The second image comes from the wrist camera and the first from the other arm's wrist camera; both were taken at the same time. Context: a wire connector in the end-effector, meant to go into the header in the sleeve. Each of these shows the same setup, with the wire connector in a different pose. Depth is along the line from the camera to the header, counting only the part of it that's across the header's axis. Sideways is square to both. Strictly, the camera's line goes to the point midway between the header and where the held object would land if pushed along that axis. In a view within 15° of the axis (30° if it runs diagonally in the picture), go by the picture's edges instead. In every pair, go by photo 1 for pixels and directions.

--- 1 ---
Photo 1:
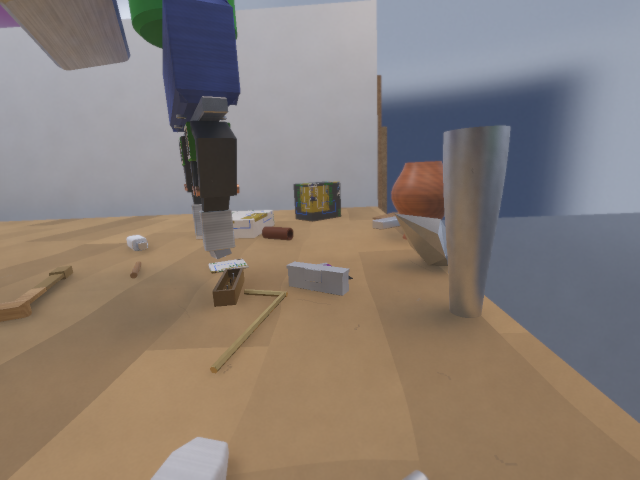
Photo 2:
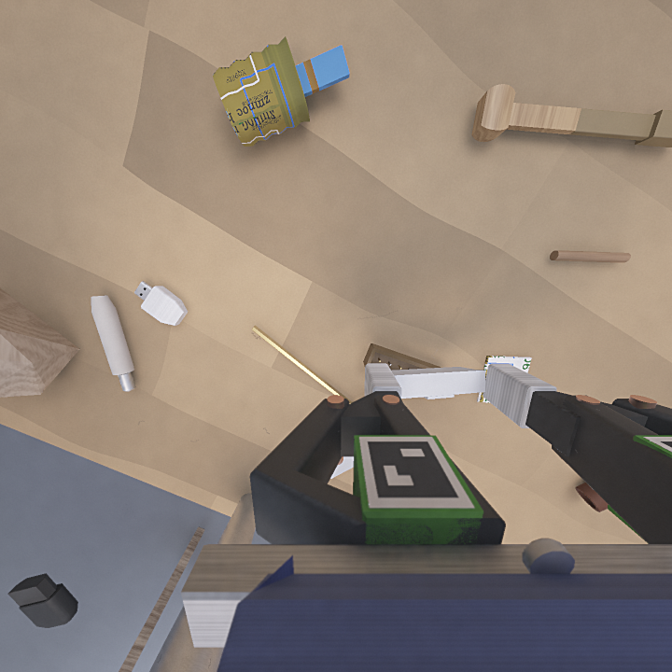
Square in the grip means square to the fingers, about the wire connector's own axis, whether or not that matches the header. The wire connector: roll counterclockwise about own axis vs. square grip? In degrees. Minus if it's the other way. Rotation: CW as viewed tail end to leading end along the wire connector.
1
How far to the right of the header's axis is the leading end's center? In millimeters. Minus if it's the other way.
-3.5
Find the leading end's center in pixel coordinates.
(220,255)
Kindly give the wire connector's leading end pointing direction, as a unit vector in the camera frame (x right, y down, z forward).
[0.35, 0.93, 0.15]

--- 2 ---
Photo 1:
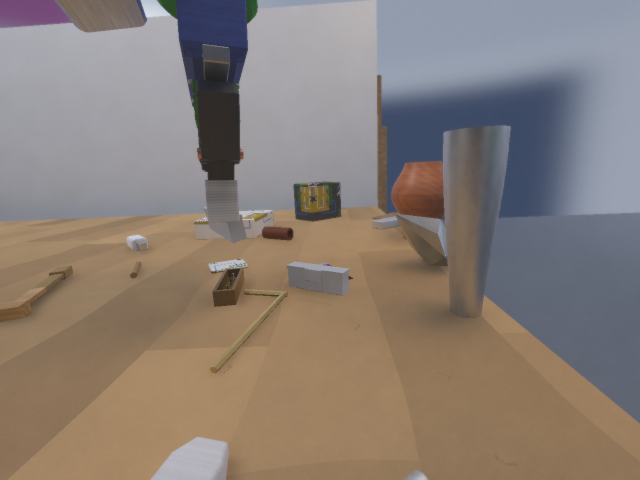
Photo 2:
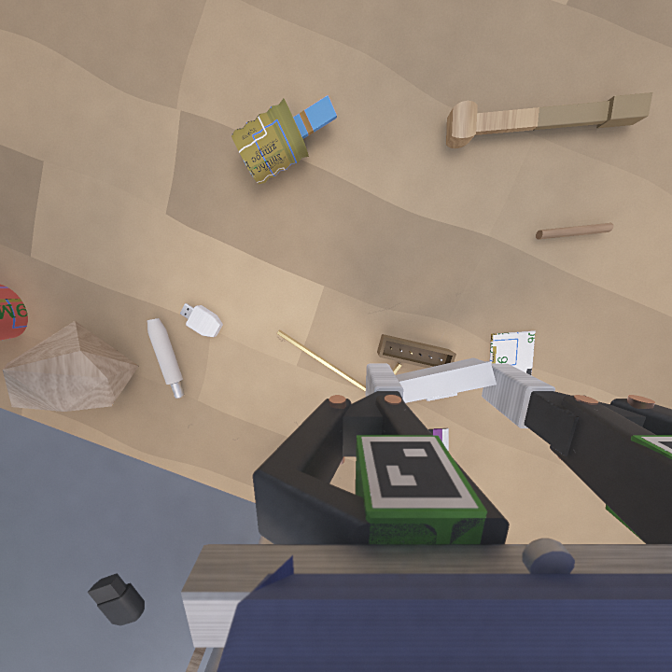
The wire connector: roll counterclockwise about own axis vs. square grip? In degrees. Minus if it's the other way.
15
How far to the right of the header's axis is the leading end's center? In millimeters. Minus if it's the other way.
1.8
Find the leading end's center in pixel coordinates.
(227,233)
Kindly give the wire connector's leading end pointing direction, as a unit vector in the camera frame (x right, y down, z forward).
[0.14, 0.91, 0.38]

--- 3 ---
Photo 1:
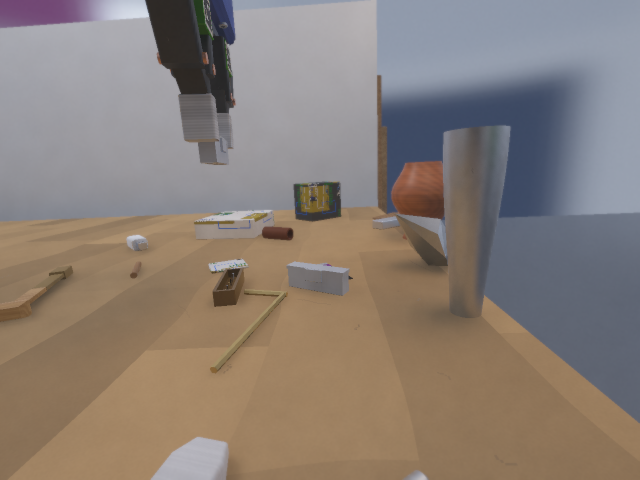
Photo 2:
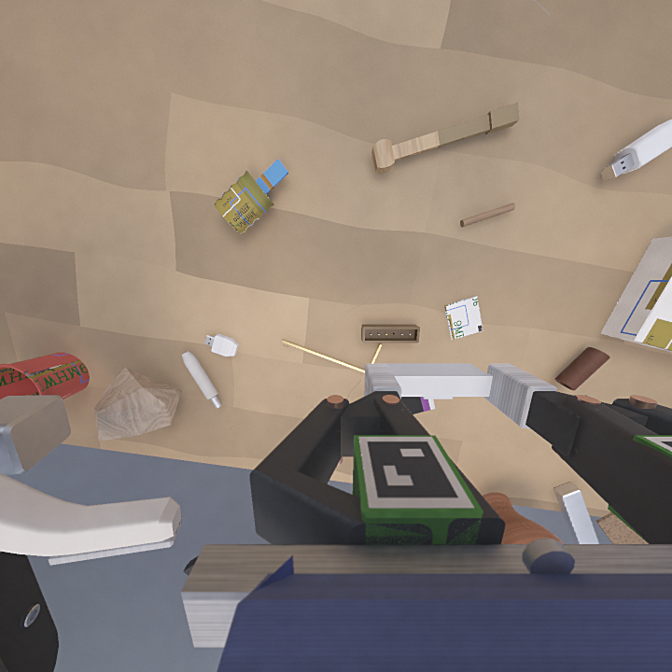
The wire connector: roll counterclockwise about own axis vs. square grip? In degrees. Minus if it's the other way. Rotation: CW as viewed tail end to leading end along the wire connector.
0
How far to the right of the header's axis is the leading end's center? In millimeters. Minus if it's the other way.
0.0
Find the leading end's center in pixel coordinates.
(216,164)
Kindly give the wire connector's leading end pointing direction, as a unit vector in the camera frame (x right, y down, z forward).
[0.05, 0.98, 0.21]

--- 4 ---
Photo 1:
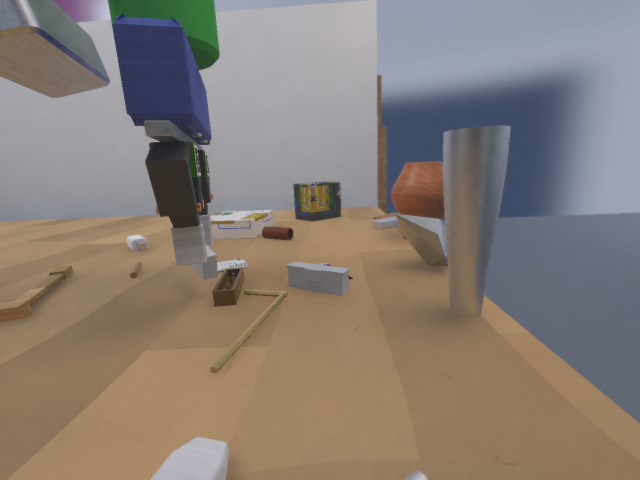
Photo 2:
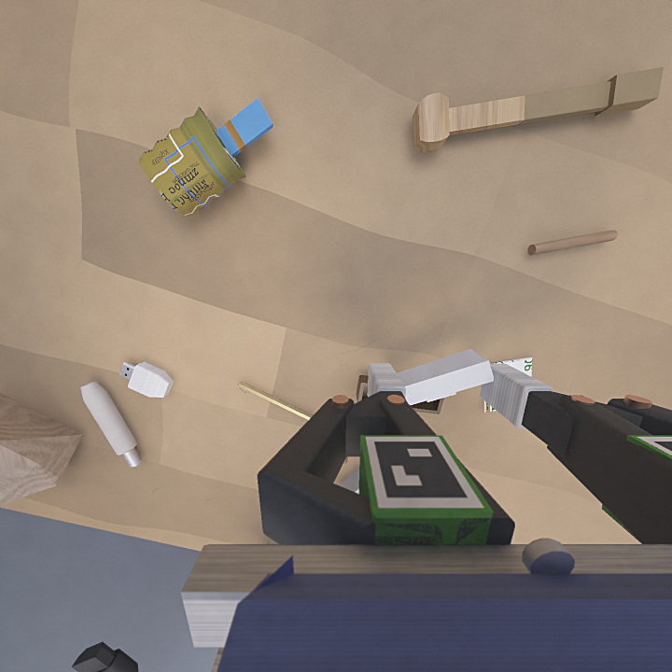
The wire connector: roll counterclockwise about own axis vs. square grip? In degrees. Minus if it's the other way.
24
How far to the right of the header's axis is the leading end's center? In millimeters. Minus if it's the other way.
-16.7
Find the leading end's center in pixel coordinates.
(200,267)
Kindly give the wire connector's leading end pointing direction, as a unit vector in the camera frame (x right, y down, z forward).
[-0.03, 0.95, 0.32]

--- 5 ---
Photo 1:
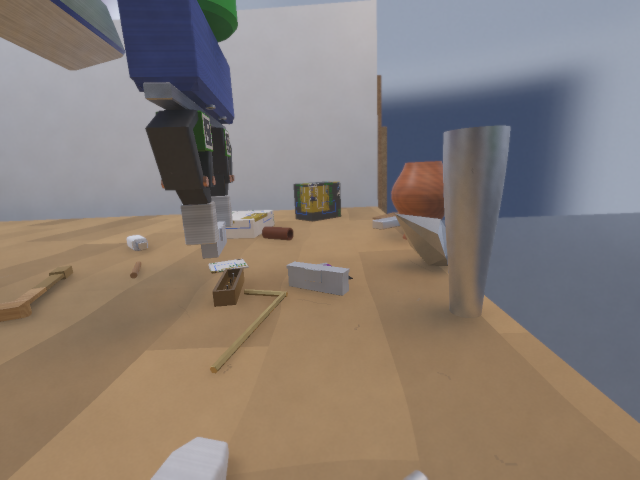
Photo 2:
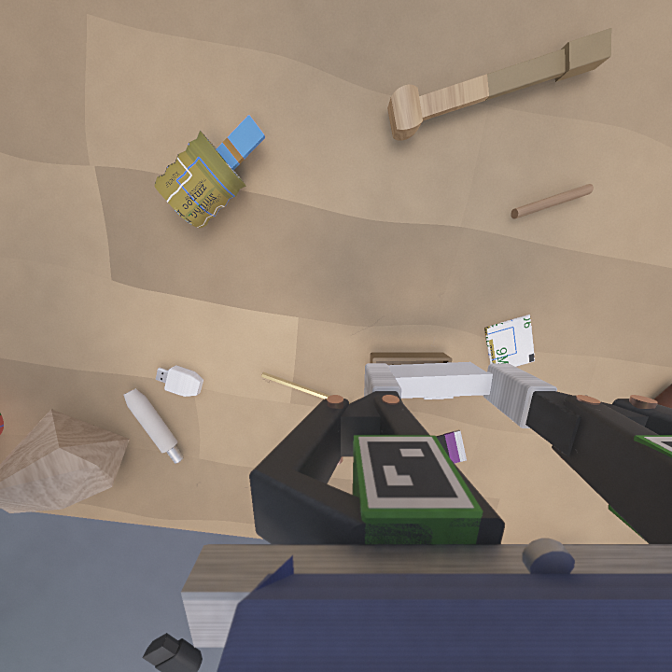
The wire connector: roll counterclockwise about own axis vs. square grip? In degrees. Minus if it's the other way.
3
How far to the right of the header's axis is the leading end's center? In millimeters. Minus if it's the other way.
-5.9
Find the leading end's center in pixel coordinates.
(216,249)
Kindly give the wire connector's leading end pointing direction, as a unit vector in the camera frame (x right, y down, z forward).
[0.04, 0.97, 0.22]
